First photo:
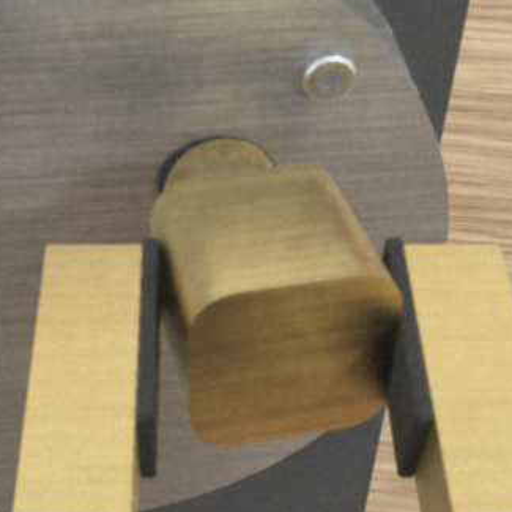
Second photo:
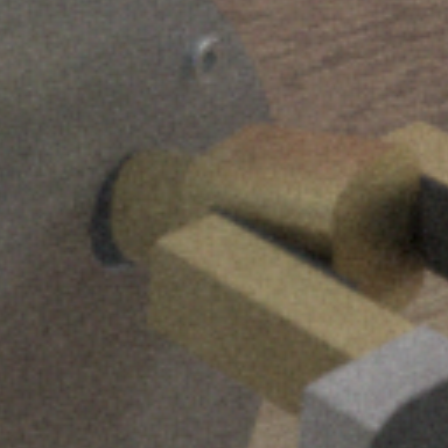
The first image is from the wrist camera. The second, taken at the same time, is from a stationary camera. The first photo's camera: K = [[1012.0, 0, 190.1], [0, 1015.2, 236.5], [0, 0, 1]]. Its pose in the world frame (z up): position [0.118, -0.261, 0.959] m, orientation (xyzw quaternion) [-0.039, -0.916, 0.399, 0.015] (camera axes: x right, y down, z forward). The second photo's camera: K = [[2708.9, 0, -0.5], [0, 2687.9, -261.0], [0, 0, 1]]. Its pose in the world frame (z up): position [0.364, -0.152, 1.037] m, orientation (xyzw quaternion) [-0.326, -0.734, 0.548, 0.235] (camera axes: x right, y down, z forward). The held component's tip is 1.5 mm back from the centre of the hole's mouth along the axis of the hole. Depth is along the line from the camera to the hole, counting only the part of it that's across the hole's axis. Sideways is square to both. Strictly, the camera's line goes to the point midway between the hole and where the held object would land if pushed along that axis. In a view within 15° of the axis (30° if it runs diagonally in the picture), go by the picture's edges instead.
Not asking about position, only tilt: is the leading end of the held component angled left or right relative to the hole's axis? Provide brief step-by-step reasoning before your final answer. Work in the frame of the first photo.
Leading end at [219, 186]
30 mm back along its center line: [277, 324]
If it were straight, that would be at [246, 352]
The difference has a component of 35.1 px right
At about 8.72 px/mm, that's 35.1 / 8.72 = 4.0 mm
Its tail end leans asin(4.0 / 30) = 8° that way, so its leading end points left
Answer: left
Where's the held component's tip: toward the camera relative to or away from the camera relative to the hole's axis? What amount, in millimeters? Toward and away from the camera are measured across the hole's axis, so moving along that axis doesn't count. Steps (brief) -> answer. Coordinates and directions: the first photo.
The first photo: leading end at [219, 186], hole at [216, 186]
The second photo: leading end at [141, 204], hole at [131, 210]
Let g be the gap along the axis, d the offset away from the first photo's camera, and s the offset to the right in the first photo
s ≈ 0.4 mm
In the first photo it looks 0.0 mm out along the axis: 0.65 g + 0.76 d = 0.0
In the second photo it looks -1.2 mm across the axis (down is positive): 0.75 d - 0.66 s = -1.2
Solving: g = 1.5 mm, d = -1.2 mm
Answer: 1.2 mm toward
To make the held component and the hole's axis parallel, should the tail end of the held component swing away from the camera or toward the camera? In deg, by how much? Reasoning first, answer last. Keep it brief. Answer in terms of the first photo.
If it were straight, the held component would be seen about 41° from end-on
It's seen about 35° from end-on
Its tail end leans 41 - 35 = 6° toward the camera, so its leading end points away from the camera
Answer: 6° away
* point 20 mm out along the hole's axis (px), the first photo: [232, 289]
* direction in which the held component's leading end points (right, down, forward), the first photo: [-0.20, -0.56, 0.80]
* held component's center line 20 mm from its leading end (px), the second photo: [267, 224]
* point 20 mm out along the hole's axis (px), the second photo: [248, 255]
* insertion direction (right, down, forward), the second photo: [-0.74, -0.19, 0.65]
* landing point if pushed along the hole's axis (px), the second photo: [132, 201]
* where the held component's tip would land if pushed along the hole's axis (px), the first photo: [218, 179]
